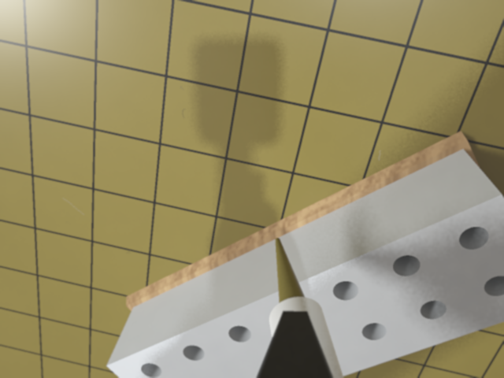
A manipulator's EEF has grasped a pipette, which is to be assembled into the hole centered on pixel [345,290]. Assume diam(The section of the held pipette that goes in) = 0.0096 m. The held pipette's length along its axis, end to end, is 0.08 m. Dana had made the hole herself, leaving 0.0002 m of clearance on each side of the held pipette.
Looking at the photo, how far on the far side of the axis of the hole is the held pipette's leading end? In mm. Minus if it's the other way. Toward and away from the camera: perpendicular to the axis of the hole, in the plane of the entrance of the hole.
-26
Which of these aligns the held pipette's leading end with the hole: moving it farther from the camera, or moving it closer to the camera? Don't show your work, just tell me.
farther
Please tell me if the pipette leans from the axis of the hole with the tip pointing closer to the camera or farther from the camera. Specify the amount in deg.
closer, 3°
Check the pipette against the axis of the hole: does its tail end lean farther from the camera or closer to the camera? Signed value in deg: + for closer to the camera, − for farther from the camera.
-3
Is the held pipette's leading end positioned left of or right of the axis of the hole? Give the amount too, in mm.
left, 25 mm
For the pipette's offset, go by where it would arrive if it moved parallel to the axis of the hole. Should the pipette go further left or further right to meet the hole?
right
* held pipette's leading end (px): (277, 239)
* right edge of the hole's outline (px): (358, 290)
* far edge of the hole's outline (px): (345, 300)
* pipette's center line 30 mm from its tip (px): (291, 297)
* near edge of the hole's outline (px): (345, 281)
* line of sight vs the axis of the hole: 42°
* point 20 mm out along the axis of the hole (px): (351, 329)
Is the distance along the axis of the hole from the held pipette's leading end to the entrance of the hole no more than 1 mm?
yes
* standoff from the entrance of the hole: 0 mm
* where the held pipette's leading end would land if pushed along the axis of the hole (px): (277, 239)
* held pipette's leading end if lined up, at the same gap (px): (345, 291)
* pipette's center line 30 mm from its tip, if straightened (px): (274, 295)
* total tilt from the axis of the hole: 11°
